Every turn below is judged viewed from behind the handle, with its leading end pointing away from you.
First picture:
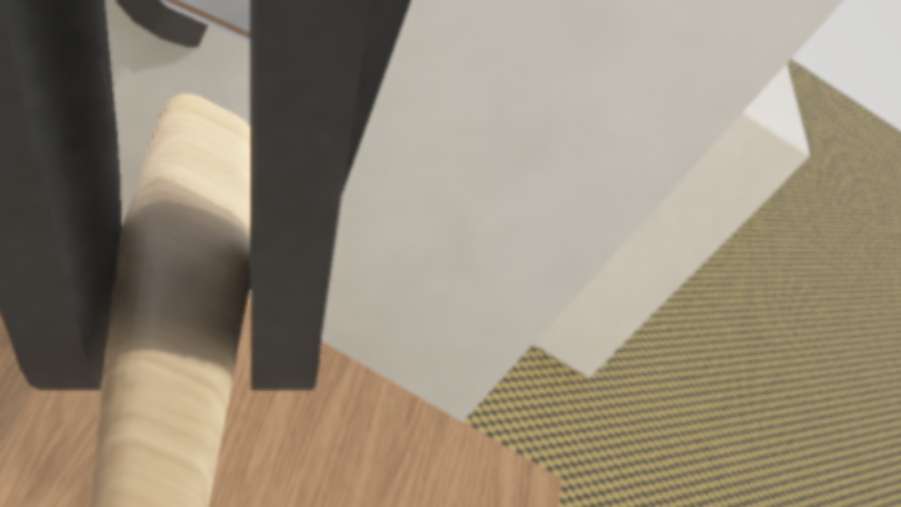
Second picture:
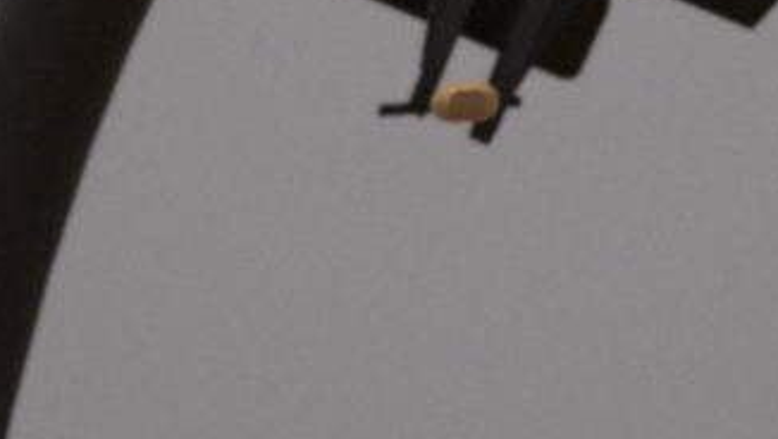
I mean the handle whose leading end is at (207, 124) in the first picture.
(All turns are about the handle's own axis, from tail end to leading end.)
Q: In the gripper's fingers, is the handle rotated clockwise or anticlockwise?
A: Clockwise
